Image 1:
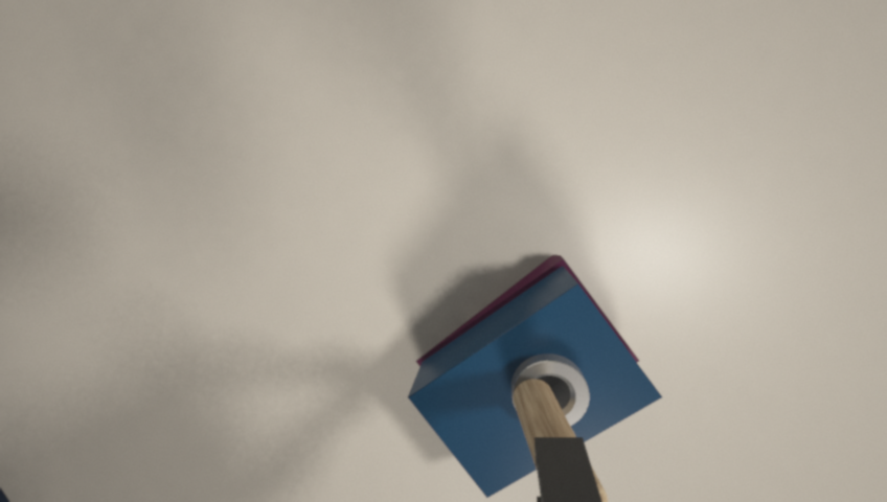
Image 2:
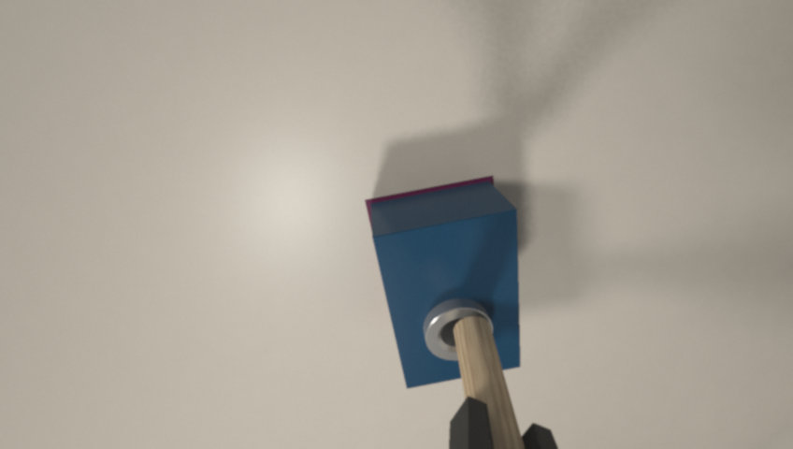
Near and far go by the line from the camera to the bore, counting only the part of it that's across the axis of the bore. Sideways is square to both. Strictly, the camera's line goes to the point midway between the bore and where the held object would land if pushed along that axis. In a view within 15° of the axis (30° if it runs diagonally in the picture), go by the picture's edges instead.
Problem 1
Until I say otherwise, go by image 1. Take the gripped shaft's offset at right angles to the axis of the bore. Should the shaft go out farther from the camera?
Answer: Yes

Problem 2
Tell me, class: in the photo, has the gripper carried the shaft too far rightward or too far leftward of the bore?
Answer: It has carried it too far leftward.

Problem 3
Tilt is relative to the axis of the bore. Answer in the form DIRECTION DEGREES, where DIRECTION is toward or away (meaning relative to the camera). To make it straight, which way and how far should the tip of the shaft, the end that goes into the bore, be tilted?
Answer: away 4

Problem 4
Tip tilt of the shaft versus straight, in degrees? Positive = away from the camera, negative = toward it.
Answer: -4°

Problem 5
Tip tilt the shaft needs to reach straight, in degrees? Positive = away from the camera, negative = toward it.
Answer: +4°

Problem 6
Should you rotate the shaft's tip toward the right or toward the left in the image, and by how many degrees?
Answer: Toward the right, 8°

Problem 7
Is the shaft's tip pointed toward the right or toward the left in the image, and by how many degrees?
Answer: Toward the left, 8°

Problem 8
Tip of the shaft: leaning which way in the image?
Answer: Left
